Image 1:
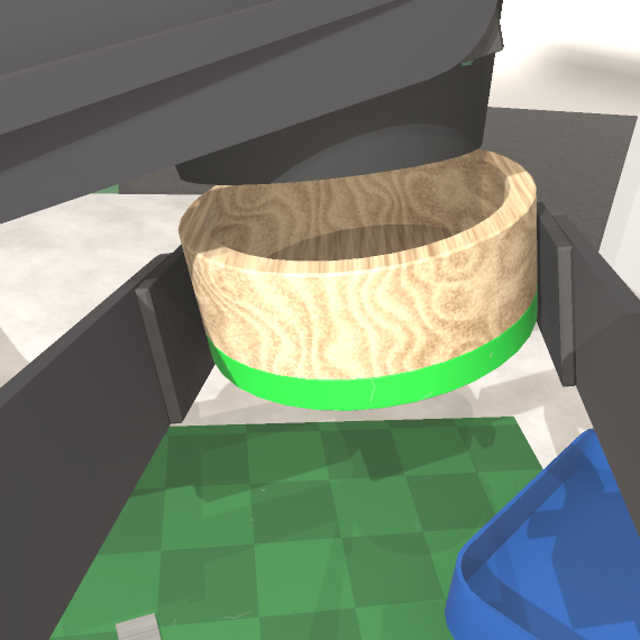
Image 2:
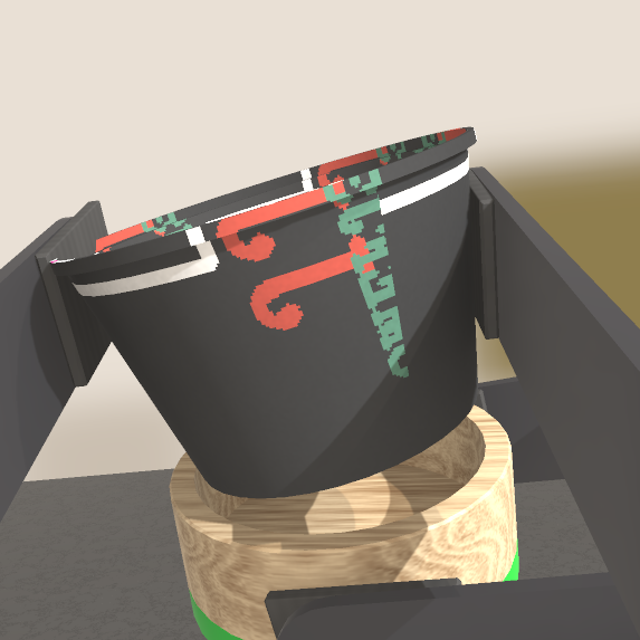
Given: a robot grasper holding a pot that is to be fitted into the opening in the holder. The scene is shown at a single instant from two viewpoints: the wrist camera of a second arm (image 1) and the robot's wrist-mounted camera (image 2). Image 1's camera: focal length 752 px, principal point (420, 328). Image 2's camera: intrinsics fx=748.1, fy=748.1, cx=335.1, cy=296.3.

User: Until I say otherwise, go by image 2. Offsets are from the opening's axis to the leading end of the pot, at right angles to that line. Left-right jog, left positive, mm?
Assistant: 0.6 mm
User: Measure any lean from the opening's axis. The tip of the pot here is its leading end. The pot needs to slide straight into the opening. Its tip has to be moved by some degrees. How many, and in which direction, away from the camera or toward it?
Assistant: 3 degrees, away from the camera.
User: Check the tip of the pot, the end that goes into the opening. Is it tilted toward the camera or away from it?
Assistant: Toward the camera
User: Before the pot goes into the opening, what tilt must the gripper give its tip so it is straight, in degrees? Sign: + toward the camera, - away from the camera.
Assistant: -3°
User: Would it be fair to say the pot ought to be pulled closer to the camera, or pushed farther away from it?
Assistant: pushed
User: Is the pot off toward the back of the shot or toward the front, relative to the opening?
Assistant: Toward the front
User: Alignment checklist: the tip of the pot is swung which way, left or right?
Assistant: right
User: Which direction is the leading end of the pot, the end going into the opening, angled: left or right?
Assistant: right
